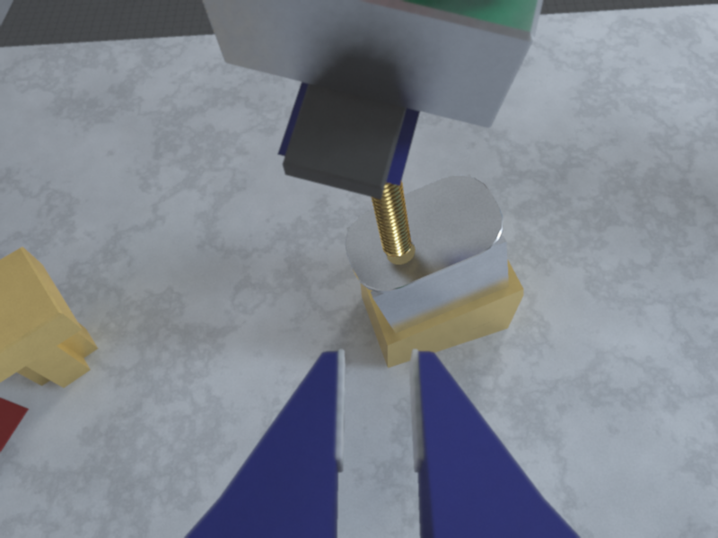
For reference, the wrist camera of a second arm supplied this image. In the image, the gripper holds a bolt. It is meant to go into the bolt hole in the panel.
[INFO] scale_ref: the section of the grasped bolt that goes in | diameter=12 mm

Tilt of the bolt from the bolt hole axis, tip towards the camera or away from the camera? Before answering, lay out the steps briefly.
Tip at [397, 246]
30 mm back along its center line: [386, 191]
If it were straight, that would be at [379, 206]
The difference has a component of 12.2 px away from the camera
At about 2.39 px/mm, that's 12.2 / 2.39 = 5.1 mm
Its rear end leans asin(5.1 / 30) = 10° that way, so its tip points towards the camera
Answer: towards
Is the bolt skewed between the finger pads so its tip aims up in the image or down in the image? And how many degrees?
19 degrees down
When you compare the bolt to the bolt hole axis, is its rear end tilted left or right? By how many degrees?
8 degrees right
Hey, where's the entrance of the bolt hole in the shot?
[400, 250]
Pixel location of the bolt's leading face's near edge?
[401, 256]
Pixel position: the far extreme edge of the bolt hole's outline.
[395, 238]
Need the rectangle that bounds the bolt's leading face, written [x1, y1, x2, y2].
[382, 234, 411, 257]
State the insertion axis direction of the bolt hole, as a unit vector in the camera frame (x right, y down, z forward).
[0.25, 0.40, 0.88]
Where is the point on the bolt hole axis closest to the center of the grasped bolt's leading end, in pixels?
[397, 243]
